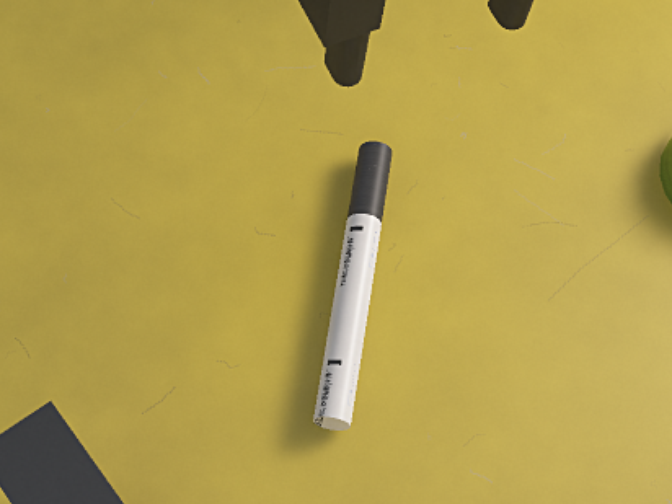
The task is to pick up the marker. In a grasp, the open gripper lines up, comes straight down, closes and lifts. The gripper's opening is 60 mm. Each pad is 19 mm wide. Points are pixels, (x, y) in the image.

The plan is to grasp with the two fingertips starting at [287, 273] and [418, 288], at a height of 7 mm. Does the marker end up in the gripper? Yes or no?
Yes
